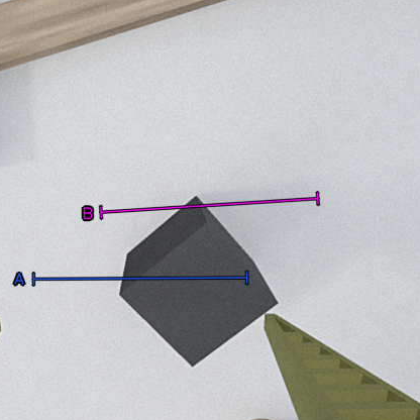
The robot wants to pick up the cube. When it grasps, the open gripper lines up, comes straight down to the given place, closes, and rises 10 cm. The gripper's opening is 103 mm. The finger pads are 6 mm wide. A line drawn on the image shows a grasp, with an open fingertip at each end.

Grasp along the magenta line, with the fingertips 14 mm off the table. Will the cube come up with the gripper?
No
